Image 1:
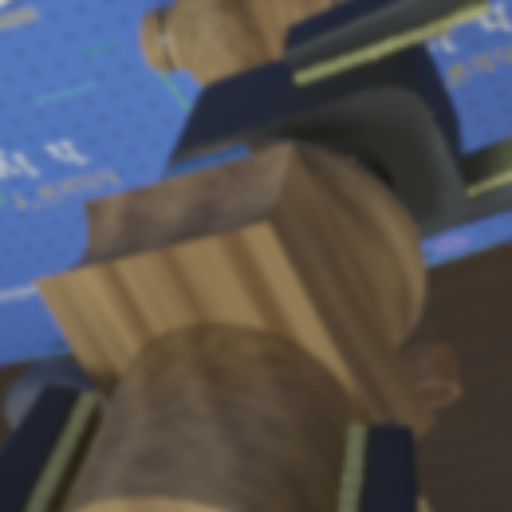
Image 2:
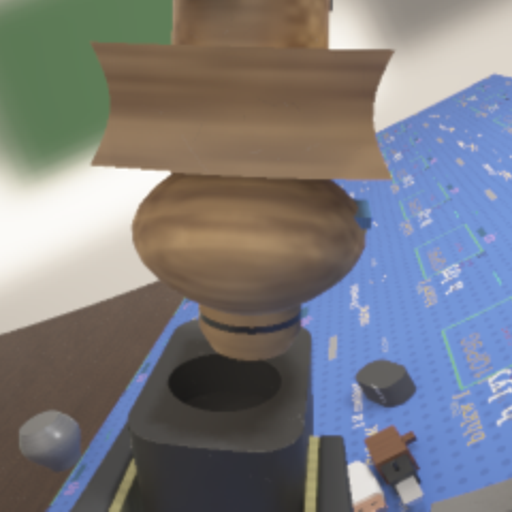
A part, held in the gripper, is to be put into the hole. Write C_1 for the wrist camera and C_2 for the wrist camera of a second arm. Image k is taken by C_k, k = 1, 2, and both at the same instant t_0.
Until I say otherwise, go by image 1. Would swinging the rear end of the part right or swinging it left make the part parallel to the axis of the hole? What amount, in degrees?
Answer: right, 2.2°
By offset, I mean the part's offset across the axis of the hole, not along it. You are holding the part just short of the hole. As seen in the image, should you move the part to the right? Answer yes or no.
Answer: Yes
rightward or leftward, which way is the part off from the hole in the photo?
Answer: leftward
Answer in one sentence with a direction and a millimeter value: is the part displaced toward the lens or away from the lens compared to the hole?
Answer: It is displaced 3 mm toward the lens.
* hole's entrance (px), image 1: (329, 193)
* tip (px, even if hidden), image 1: (297, 196)
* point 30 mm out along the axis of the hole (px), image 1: (315, 292)
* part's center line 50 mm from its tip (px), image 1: (243, 388)
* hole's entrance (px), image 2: (224, 380)
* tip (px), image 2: (250, 341)
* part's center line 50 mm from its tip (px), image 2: (249, 75)
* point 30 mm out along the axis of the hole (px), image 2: (215, 235)
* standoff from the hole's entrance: 8 mm
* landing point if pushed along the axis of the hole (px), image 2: (252, 374)
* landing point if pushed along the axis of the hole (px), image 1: (301, 174)
